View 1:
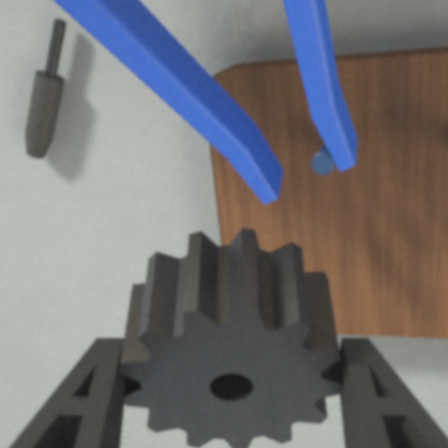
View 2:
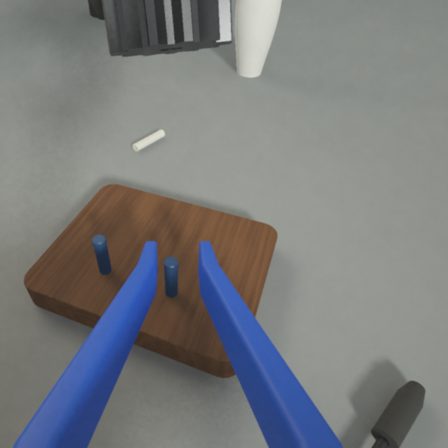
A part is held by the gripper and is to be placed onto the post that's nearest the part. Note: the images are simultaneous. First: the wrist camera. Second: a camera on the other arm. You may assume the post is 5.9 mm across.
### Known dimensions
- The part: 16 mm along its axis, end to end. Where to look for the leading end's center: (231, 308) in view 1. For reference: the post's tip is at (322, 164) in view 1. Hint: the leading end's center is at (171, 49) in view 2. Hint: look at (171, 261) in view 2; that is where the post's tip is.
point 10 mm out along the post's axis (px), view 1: (315, 174)
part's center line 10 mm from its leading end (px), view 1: (231, 356)
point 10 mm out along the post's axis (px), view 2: (170, 245)
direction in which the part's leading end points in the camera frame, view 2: [0.10, 0.93, 0.36]
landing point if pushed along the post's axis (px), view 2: (172, 258)
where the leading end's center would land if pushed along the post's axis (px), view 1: (321, 170)
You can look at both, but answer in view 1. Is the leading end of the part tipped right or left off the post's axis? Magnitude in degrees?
16° left
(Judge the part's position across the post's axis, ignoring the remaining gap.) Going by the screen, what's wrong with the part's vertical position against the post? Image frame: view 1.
It's low
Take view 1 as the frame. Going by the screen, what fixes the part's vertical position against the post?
Bring it higher
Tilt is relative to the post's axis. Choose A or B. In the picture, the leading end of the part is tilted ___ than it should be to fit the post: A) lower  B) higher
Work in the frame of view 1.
B
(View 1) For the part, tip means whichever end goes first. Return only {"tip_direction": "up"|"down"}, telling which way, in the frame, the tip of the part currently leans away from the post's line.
{"tip_direction": "up"}
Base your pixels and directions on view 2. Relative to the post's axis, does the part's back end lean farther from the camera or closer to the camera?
farther
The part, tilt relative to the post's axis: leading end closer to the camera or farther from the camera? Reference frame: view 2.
closer
